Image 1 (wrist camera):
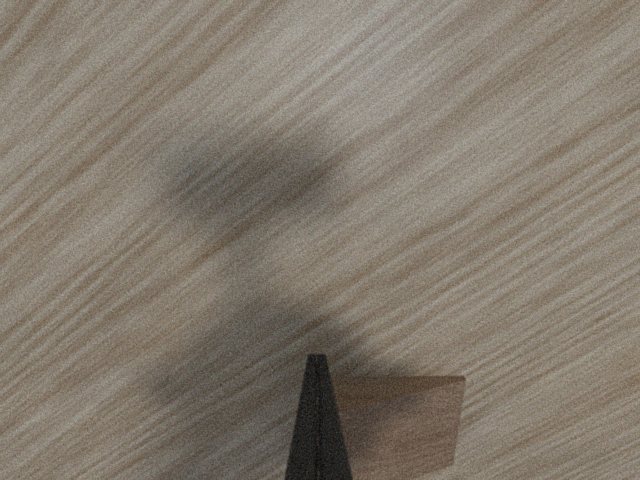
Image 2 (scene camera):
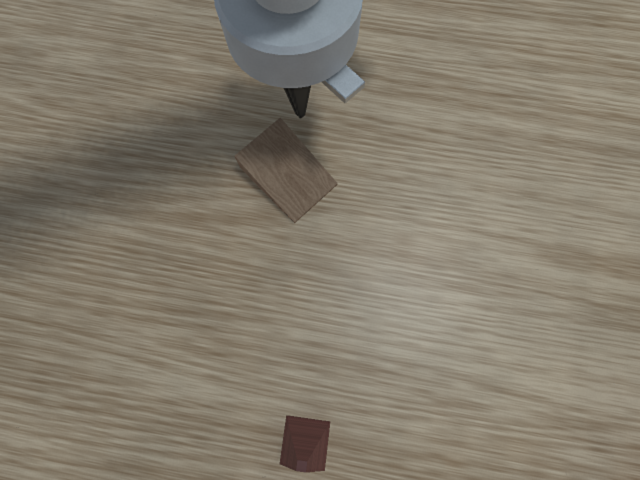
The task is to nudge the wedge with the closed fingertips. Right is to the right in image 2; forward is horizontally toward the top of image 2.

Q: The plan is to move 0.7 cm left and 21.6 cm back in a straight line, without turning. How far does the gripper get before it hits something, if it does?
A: About 2.1 cm
